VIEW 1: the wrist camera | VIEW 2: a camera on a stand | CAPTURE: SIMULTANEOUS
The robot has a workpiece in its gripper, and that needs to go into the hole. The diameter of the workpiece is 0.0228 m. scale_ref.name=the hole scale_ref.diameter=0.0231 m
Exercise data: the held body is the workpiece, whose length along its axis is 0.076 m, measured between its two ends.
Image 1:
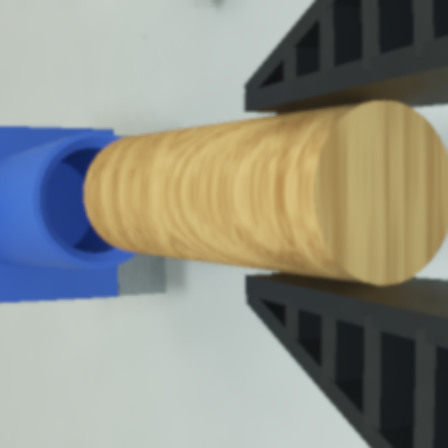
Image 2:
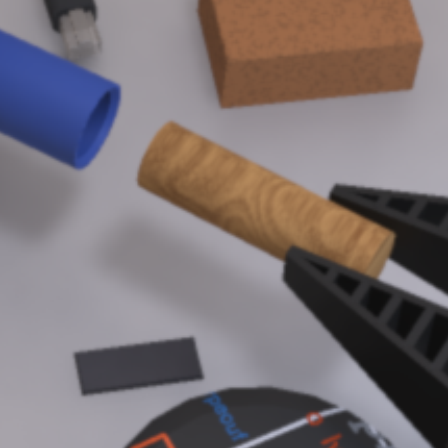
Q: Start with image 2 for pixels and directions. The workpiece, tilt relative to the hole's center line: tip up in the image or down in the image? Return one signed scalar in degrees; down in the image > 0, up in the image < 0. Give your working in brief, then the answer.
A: Tip at [156, 154]
50 mm back along its center line: [298, 227]
If it were straight, that would be at [302, 223]
The difference has a component of 5.1 px down in the image
At about 3.32 px/mm, that's 5.1 / 3.32 = 1.5 mm
Its back end leans asin(1.5 / 50) = 2° that way, so its tip points up in the image
Final answer: -2
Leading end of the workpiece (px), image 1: [138, 194]
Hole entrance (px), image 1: [98, 199]
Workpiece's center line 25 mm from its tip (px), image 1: [197, 193]
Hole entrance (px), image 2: [98, 127]
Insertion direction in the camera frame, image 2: [-0.86, -0.40, 0.33]
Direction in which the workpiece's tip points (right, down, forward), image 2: [-0.83, -0.41, 0.38]
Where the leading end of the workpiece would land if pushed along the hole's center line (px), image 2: [98, 126]
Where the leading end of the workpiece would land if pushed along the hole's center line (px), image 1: [97, 199]
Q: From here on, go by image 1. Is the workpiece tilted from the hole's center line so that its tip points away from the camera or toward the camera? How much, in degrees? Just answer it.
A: Away, 2°
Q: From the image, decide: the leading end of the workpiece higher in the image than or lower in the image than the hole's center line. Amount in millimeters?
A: 0.0 mm
